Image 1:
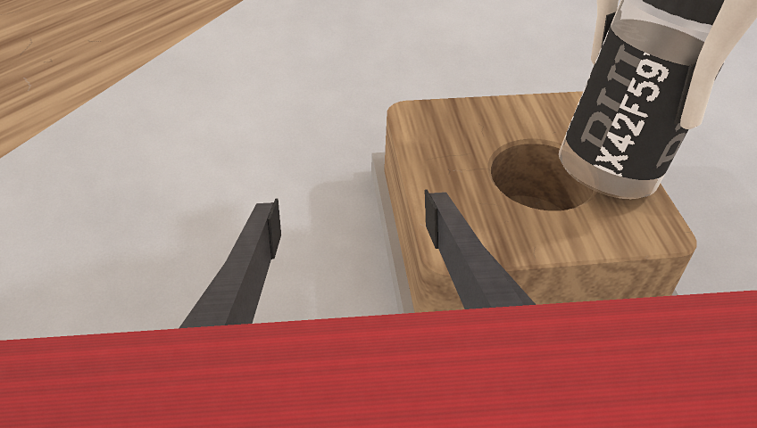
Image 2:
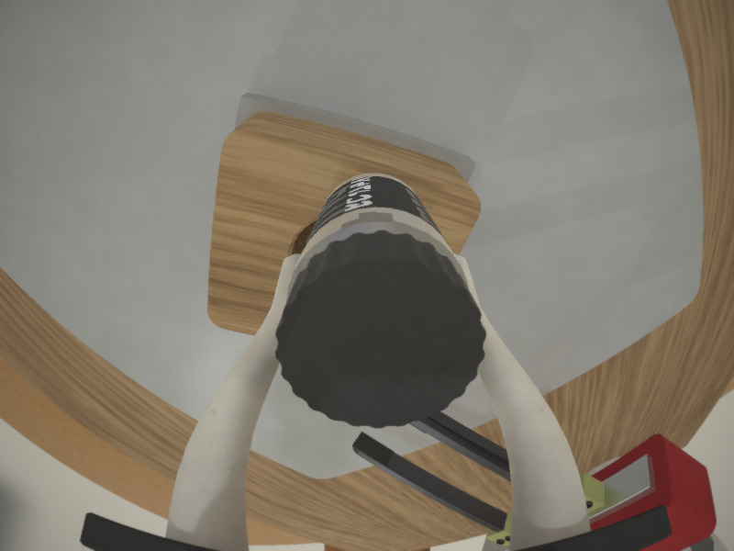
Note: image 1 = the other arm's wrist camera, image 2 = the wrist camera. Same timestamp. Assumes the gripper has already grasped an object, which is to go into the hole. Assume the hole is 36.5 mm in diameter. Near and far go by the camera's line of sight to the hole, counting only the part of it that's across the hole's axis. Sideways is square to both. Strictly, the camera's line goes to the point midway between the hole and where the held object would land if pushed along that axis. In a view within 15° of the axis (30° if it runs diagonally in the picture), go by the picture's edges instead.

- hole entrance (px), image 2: (340, 260)
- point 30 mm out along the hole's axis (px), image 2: (339, 316)
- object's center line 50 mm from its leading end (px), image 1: (669, 37)
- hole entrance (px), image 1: (543, 172)
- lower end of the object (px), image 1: (605, 172)
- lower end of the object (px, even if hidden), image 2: (373, 223)
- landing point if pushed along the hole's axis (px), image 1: (603, 180)
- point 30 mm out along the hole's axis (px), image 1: (561, 102)
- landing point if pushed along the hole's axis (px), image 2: (372, 218)
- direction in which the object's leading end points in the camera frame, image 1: [-0.19, 0.79, 0.58]
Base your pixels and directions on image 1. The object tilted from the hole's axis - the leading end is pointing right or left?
left
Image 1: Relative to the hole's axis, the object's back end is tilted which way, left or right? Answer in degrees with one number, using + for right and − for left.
+6
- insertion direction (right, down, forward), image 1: [-0.03, 0.72, 0.70]
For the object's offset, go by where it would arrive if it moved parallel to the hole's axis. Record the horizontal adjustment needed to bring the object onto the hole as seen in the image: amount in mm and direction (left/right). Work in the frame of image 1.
20 mm left
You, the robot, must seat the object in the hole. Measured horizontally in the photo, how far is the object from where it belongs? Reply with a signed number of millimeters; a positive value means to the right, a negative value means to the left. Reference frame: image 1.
+20 mm
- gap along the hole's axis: 3 mm
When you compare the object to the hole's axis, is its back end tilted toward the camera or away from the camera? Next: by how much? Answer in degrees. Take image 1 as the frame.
away, 11 degrees
